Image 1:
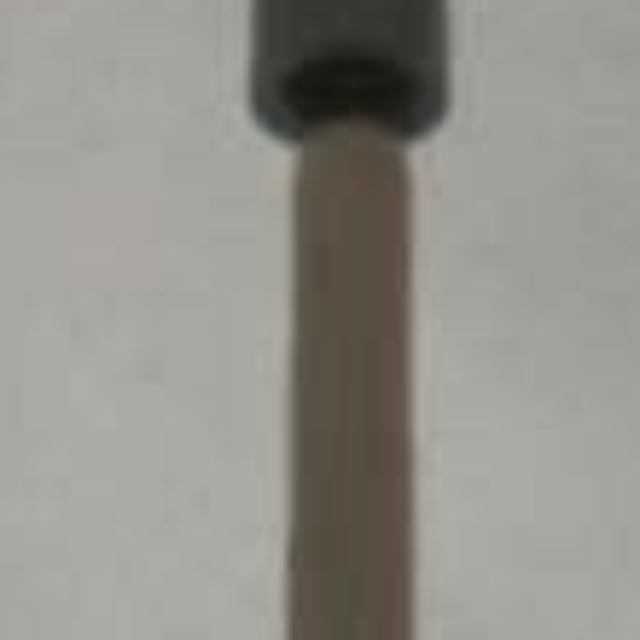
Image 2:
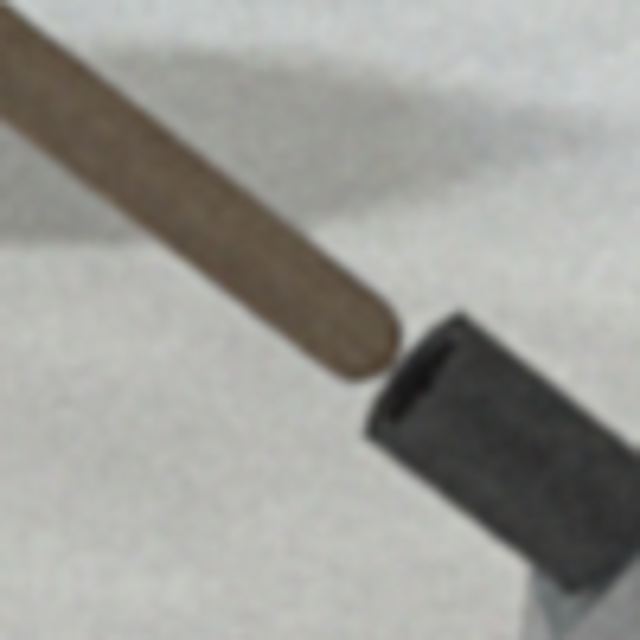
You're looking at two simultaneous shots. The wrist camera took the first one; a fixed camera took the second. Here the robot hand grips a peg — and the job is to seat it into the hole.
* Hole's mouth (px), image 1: [349, 100]
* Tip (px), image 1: [352, 130]
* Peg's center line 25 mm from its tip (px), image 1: [350, 539]
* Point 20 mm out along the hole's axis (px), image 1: [349, 418]
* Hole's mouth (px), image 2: [415, 376]
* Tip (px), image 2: [392, 363]
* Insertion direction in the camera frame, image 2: [0.75, 0.56, 0.36]
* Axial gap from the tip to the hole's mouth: 2 mm
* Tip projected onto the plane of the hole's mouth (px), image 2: [413, 379]
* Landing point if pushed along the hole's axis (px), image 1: [352, 102]
